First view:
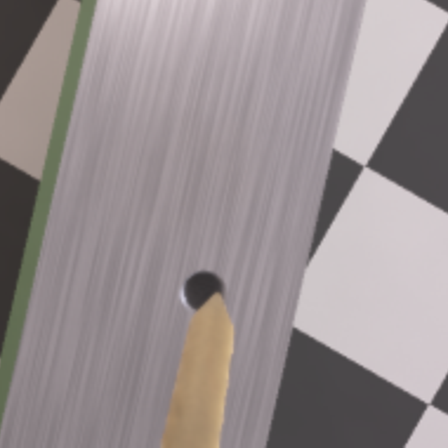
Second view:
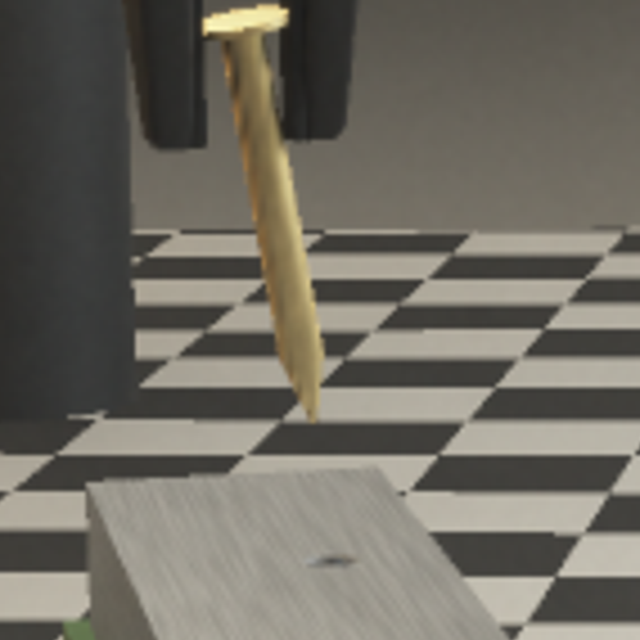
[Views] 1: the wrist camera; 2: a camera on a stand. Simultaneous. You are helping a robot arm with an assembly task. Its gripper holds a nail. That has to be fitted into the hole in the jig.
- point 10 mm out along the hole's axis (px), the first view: (208, 333)

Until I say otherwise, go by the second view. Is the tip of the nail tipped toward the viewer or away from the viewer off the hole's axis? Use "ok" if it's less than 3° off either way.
away
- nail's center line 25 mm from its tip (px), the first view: (191, 440)
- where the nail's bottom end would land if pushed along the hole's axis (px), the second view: (317, 549)

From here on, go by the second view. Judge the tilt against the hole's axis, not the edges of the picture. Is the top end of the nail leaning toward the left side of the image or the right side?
Left side

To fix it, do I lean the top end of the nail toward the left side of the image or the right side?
Right side
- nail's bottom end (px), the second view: (314, 422)
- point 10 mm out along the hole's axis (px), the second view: (329, 470)
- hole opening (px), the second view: (331, 560)
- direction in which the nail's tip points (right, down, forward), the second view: [0.18, 0.98, 0.11]

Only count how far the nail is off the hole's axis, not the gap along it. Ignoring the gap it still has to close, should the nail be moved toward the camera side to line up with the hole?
Yes

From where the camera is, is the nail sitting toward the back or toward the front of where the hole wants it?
back
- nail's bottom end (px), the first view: (217, 295)
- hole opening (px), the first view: (203, 293)
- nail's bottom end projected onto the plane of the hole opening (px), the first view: (209, 244)
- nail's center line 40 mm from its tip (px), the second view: (249, 74)

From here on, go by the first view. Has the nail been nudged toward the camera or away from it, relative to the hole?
Toward it

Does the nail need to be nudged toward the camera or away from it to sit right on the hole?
Away from it
